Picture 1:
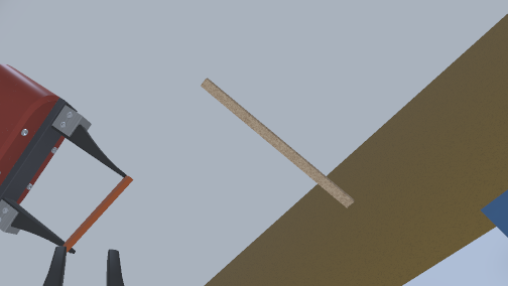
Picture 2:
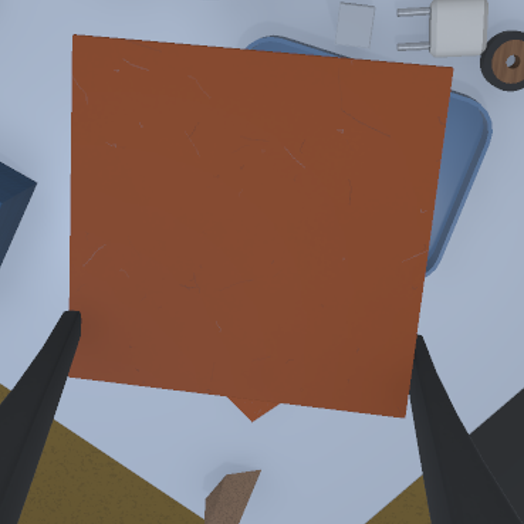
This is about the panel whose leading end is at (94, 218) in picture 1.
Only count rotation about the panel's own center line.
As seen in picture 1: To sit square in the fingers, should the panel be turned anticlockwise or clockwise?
Anticlockwise

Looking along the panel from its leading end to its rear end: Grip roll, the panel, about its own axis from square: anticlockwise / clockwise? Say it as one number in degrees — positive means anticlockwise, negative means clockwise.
-8.0
